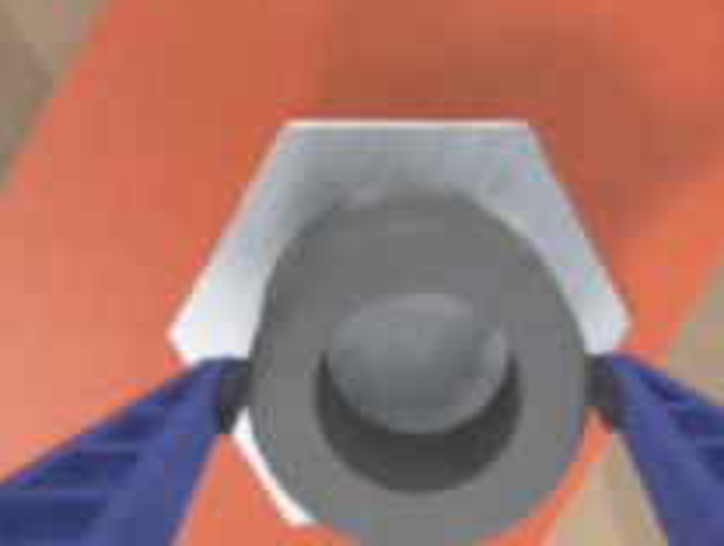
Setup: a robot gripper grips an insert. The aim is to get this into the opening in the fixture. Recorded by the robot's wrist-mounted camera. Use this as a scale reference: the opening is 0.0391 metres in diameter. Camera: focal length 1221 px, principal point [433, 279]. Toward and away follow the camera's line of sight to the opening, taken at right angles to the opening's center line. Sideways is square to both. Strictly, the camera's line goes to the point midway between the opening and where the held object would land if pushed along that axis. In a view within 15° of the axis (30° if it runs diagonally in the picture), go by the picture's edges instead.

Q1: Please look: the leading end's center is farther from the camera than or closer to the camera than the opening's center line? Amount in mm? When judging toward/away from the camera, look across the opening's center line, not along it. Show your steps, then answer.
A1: Leading end at [418, 345], opening at [406, 328]
Gap along the axis ≈ 9.3 mm
Pushed straight in, it lands at [406, 327]
Its miss has a component of 0.6 px closer to the camera
Scale that way ≈ 7.21 px/mm
Offset = 0.6 / 7.21 = 0.1 mm
Answer: closer, 0.1 mm
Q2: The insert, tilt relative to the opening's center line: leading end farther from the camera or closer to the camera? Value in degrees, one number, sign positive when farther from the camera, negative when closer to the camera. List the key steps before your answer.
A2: Leading end at [418, 345]
20 mm back along its center line: [418, 393]
If it were straight, that would be at [447, 393]
The difference has a component of 13.9 px closer to the camera
At about 8.6 px/mm, that's 13.9 / 8.6 = 1.6 mm
Its rear end leans asin(1.6 / 20) = 5° that way, so its leading end points farther from the camera
Answer: 5
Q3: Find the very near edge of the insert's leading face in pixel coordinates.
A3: [340, 215]
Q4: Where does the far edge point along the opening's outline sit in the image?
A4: [477, 444]
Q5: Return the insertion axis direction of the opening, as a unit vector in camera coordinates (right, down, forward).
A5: [-0.17, -0.21, 0.96]
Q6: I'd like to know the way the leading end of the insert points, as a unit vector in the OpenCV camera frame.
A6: [-0.01, -0.21, 0.98]
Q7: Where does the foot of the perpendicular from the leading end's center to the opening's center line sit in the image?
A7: [418, 346]
